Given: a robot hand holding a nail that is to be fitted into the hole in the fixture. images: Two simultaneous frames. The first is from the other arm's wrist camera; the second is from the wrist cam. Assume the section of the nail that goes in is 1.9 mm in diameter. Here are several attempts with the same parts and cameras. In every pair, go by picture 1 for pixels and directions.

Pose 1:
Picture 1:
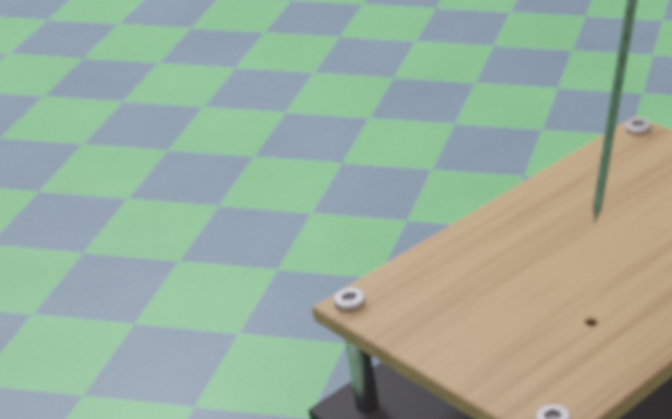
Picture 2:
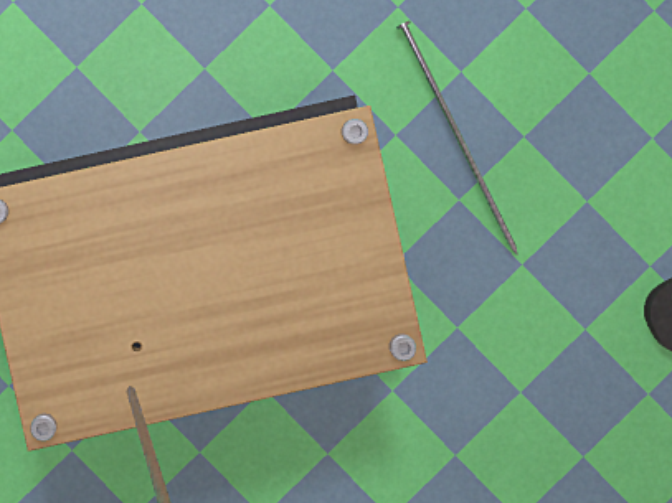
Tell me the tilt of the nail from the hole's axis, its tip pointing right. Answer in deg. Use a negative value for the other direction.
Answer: -9.1
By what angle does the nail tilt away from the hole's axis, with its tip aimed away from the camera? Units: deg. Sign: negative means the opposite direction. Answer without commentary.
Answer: -5.4
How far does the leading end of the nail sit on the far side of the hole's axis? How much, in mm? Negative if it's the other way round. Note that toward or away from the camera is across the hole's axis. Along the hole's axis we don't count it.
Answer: -1.1
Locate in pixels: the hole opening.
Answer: [591, 321]
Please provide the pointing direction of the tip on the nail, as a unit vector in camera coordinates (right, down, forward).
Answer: [-0.14, 0.81, 0.57]

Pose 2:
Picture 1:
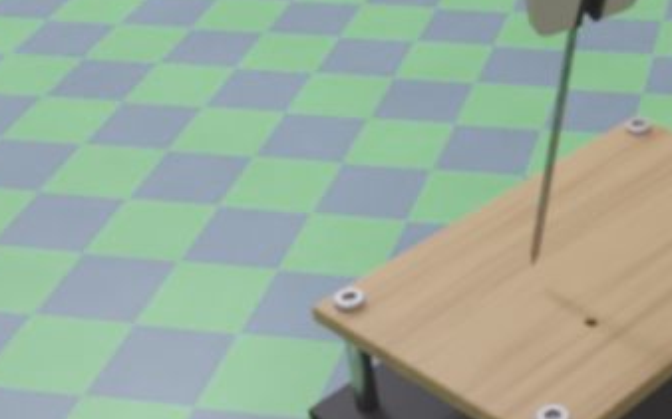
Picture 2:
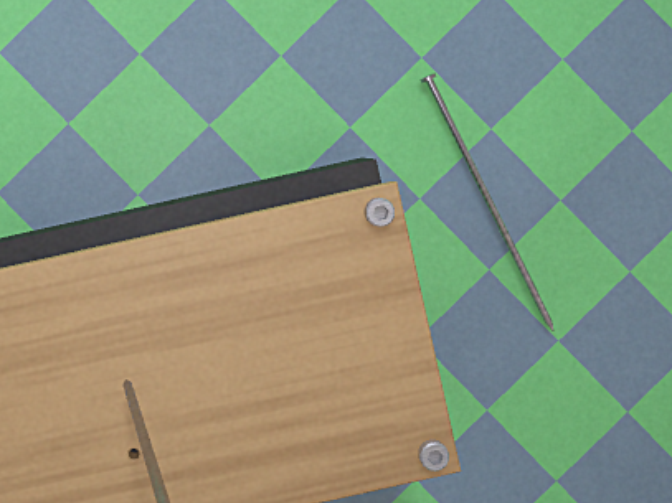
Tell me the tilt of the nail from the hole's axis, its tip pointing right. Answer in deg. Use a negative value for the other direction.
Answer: -10.9
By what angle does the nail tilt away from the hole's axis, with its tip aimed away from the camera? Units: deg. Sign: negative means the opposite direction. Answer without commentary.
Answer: -4.1
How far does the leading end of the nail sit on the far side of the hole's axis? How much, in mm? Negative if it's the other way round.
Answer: 14.0
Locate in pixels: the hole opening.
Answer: [591, 321]
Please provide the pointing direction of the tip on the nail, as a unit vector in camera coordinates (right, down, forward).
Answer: [-0.17, 0.80, 0.58]
